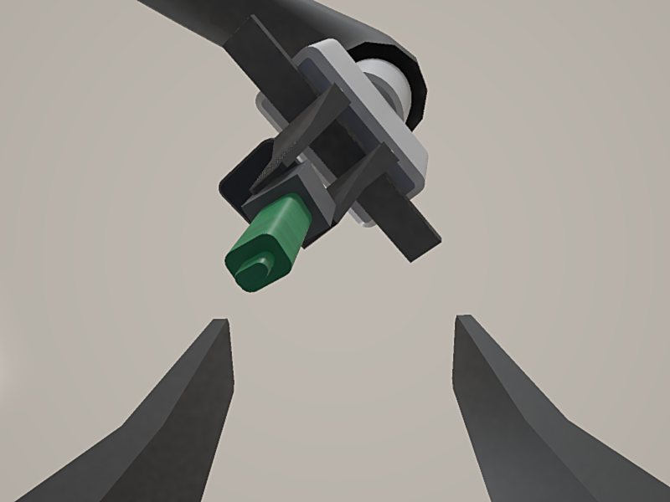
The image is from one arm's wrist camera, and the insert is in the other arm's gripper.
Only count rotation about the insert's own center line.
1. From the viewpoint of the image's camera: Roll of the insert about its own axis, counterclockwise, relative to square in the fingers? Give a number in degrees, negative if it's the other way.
-10.1

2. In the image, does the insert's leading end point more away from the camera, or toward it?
Toward

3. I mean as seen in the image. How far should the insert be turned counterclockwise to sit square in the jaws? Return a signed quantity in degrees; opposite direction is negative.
10.1

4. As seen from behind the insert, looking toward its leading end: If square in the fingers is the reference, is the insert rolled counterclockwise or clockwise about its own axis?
Counterclockwise

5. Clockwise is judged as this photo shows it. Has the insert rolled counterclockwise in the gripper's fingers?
No
